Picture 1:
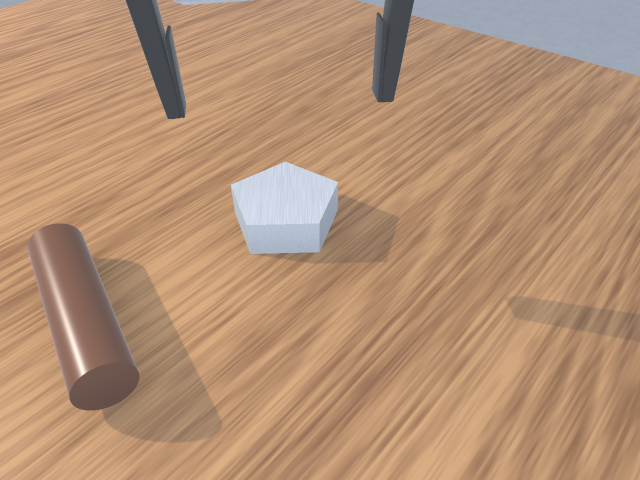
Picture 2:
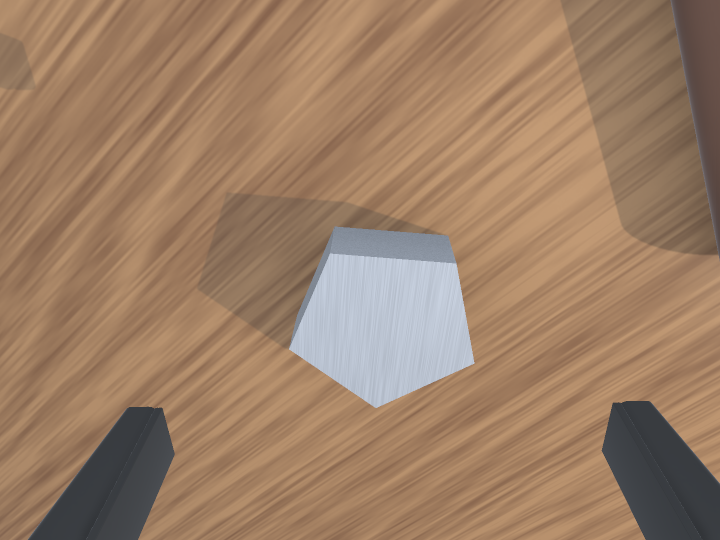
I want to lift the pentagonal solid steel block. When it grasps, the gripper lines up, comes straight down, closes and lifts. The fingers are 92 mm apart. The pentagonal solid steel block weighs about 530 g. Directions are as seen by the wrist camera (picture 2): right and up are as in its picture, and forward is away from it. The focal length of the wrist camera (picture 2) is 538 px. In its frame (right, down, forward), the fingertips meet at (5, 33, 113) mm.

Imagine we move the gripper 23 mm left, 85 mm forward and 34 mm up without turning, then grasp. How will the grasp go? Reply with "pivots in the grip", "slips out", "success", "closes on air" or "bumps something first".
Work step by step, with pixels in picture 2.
Open fingertips: (189, 270) and (437, 265)
Their height above the table: 5 mm
Way in: a finger hits the pentagonal solid steel block at (443, 304).
Answer: bumps something first

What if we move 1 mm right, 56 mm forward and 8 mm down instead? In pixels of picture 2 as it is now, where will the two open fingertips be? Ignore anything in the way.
(234, 403) and (526, 400)

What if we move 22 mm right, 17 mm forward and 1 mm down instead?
(284, 415) and (666, 410)
